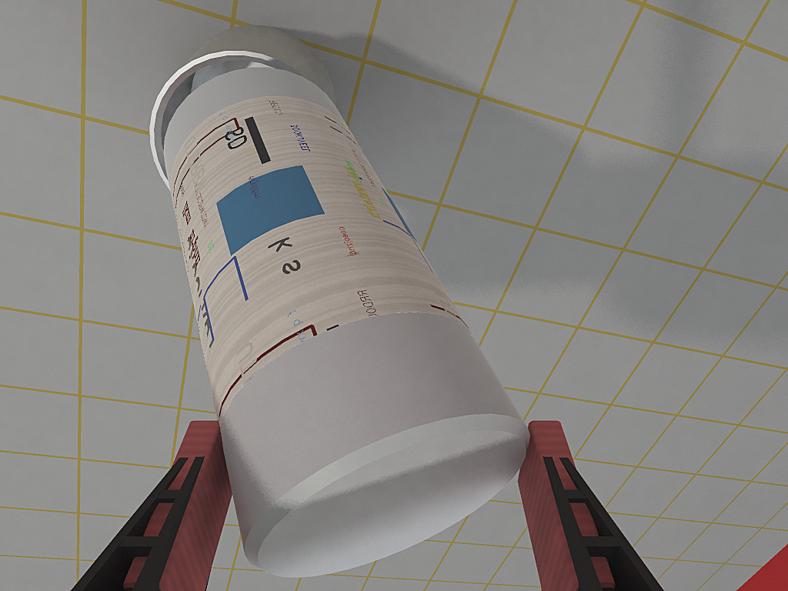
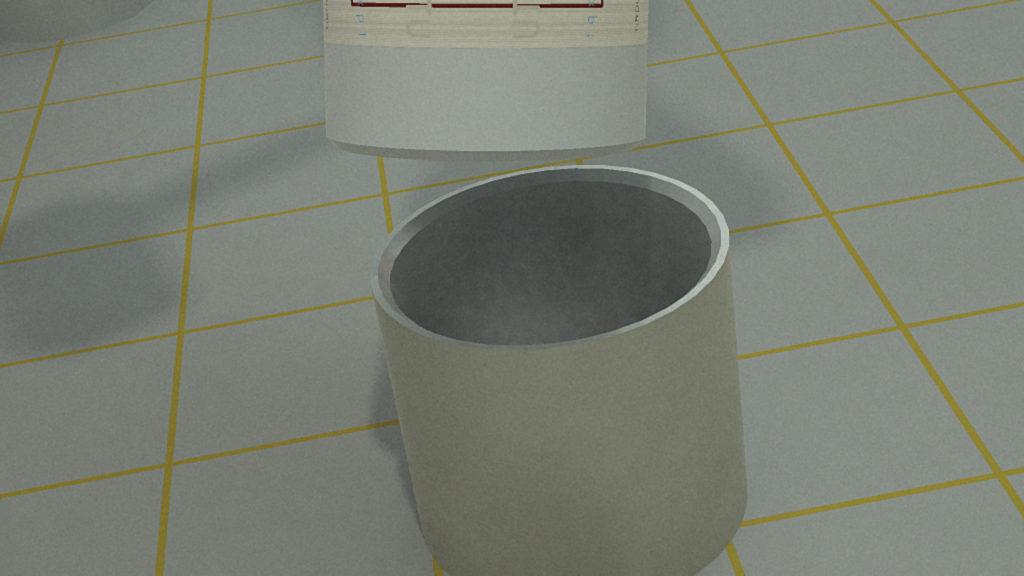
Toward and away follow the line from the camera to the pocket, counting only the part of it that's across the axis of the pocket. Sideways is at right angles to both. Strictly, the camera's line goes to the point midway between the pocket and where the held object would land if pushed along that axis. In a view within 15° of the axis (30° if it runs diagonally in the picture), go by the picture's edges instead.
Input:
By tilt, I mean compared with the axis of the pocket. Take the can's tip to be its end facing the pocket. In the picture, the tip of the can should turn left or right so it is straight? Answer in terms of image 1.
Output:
right
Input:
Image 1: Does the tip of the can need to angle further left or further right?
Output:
Further right
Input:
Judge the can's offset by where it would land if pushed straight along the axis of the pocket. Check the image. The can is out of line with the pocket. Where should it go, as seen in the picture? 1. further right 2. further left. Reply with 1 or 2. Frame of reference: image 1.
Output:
2
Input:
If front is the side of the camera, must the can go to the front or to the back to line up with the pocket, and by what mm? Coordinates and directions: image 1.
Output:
To the back, 9 mm.
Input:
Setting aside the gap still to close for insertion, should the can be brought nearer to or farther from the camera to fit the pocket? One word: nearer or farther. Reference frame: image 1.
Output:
farther
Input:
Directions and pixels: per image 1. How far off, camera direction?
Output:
9 mm too close to the camera.
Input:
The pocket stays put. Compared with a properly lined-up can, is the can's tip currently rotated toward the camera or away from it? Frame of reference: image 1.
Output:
The tip is rotated 8° toward the camera.
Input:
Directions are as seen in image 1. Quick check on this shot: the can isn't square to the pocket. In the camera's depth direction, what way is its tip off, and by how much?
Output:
Toward the camera, 8°
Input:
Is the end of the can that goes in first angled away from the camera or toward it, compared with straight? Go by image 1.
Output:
toward
